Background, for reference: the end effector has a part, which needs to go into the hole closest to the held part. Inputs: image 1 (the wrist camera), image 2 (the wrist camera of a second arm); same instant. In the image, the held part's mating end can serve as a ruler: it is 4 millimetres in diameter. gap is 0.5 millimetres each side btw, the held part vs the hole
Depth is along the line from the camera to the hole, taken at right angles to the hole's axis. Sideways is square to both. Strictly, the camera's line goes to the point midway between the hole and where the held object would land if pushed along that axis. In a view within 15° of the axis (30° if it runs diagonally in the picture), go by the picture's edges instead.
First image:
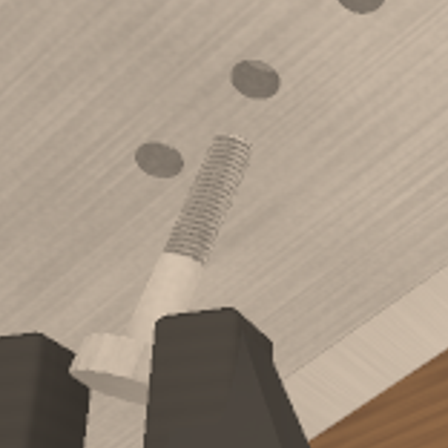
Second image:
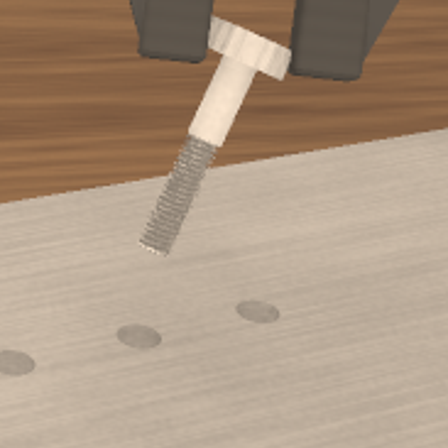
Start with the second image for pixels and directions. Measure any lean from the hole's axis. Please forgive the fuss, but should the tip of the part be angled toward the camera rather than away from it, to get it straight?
No

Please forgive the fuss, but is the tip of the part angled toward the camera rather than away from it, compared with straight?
Yes

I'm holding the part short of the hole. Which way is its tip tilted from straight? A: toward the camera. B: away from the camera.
A

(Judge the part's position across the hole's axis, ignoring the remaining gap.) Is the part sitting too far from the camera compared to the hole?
Yes

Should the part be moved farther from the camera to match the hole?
No

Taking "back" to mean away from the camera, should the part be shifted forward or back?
forward

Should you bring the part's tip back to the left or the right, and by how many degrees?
The right, 17°

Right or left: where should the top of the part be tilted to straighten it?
left
